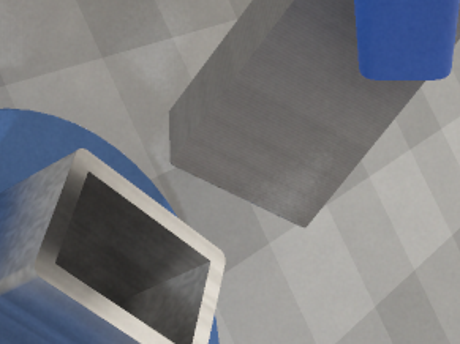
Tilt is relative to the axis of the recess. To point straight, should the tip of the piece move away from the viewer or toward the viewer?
away
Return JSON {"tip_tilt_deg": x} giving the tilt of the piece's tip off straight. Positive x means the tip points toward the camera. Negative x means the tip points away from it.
{"tip_tilt_deg": 8}
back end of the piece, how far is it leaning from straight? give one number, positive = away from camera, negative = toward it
+8°
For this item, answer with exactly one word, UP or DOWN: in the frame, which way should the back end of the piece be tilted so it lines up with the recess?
DOWN
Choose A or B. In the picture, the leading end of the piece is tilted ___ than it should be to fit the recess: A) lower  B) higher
A
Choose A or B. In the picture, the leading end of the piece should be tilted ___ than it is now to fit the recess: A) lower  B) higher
B
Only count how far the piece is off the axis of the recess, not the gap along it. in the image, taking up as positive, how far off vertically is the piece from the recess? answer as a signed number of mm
+4 mm
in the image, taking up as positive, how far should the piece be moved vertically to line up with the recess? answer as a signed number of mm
-4 mm
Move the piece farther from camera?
No
